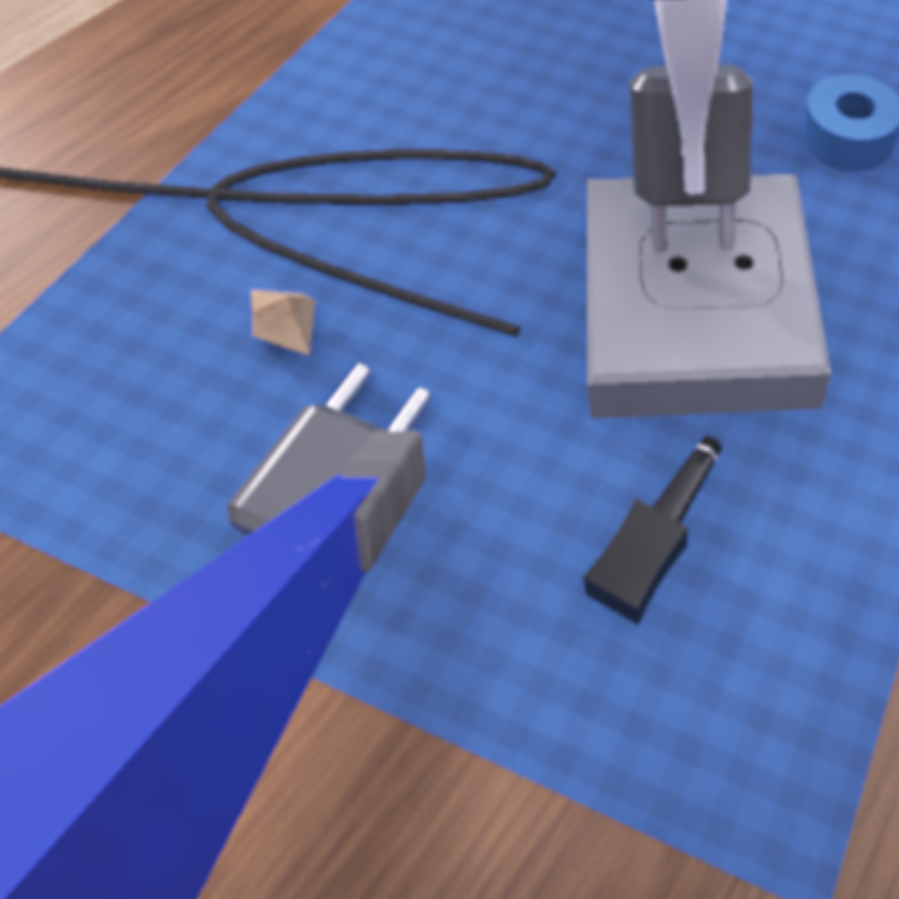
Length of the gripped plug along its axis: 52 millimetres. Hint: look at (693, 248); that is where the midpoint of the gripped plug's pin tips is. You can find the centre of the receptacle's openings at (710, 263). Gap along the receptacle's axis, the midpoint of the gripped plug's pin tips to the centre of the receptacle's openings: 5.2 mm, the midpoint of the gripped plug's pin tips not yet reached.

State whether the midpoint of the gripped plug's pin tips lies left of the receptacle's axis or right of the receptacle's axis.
Left
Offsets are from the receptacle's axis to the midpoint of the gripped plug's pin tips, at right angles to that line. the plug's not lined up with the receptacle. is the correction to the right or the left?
to the right
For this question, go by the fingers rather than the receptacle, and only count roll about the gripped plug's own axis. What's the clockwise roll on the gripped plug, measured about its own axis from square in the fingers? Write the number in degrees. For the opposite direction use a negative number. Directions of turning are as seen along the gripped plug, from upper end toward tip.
0
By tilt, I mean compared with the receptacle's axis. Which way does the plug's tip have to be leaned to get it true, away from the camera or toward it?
Away
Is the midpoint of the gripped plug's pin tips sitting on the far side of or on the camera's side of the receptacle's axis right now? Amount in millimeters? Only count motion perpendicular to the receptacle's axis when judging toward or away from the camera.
Far side, 1 mm
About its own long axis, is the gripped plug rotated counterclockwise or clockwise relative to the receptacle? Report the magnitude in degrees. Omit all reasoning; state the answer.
Clockwise, 1°
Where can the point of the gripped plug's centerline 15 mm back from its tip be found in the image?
(692, 200)
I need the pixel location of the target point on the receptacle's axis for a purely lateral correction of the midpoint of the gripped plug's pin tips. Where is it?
(711, 251)
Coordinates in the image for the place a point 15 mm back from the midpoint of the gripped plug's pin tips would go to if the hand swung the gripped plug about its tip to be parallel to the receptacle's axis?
(694, 213)
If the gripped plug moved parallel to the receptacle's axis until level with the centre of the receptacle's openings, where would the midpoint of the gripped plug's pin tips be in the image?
(692, 260)
